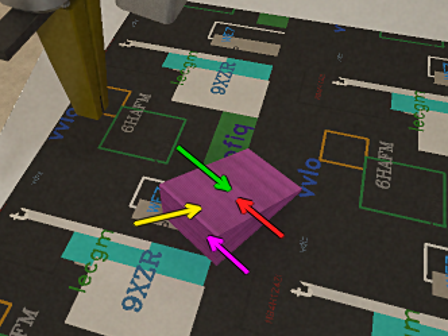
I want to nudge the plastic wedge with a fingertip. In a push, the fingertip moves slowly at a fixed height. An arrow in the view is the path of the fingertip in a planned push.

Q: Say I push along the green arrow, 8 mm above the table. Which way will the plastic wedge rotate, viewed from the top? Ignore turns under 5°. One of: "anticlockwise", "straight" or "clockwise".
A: clockwise
